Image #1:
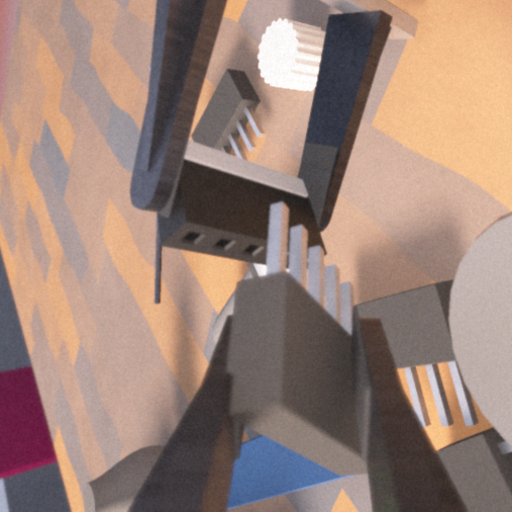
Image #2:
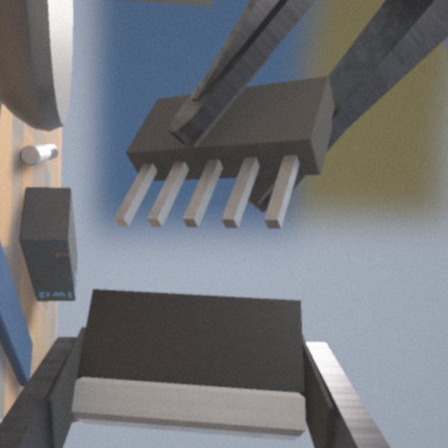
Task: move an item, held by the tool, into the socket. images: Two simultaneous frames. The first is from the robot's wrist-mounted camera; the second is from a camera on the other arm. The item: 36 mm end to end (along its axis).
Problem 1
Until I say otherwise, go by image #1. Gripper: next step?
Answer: Swing the item's tail end 15.8 deg to the right and 5.1 deg away from the viewer, pivoting on its leading end. Turn it 21.2 deg anticlockwise, as seen from its tail end. Move the item 13.2 mm to the left and 10.3 mm away from the viewer. Then slide it straight in.
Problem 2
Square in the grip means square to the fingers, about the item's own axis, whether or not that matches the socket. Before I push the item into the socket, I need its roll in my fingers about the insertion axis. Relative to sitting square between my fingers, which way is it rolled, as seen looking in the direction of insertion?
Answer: Counterclockwise
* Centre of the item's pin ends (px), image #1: (316, 249)
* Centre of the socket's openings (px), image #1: (252, 250)
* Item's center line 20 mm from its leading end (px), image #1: (316, 348)
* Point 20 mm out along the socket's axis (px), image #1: (272, 336)
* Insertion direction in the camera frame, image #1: [-0.27, -0.76, 0.60]
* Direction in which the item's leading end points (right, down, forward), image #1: [0.01, -0.74, 0.67]
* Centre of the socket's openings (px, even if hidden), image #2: (195, 302)
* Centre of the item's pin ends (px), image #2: (190, 223)
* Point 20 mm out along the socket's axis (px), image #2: (202, 217)
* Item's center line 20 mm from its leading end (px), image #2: (221, 150)
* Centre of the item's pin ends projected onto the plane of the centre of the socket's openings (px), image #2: (186, 269)
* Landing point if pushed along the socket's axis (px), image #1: (304, 211)
